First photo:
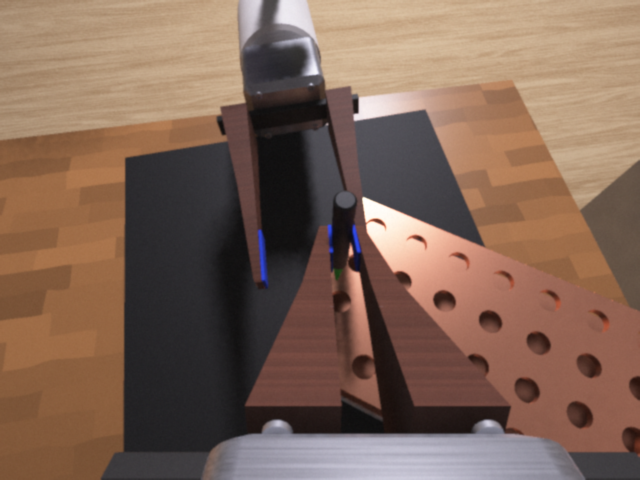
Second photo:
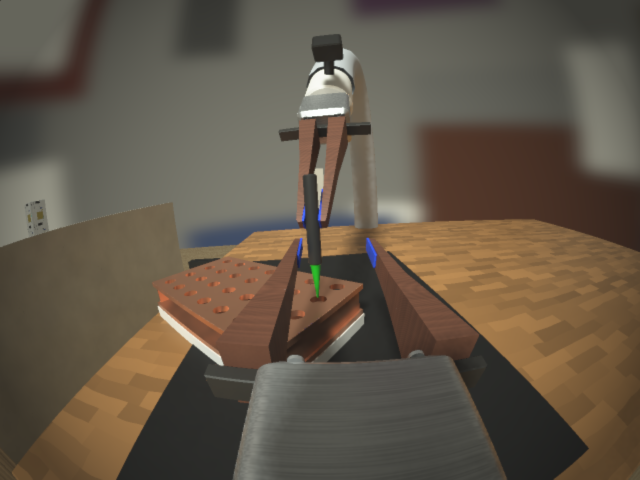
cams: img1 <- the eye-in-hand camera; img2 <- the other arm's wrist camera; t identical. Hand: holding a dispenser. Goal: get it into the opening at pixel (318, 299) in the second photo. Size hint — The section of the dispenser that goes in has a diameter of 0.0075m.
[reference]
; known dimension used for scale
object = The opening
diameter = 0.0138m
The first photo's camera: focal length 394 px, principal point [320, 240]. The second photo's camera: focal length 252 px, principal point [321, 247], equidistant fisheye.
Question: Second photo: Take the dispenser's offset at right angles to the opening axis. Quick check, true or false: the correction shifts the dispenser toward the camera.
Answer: False
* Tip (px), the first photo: [336, 279]
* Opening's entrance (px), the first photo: [339, 301]
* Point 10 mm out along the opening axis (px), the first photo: [340, 296]
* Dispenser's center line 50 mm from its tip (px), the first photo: [340, 243]
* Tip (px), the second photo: [317, 297]
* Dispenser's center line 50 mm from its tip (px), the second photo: [313, 232]
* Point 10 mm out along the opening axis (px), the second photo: [317, 288]
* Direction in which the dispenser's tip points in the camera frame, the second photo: [0.06, 0.97, 0.25]
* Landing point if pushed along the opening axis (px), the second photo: [318, 306]
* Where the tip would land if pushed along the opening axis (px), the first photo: [336, 283]
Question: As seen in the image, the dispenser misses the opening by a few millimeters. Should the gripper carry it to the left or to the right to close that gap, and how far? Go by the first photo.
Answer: To the right, 3.6 mm
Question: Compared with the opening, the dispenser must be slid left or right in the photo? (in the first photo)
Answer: Right
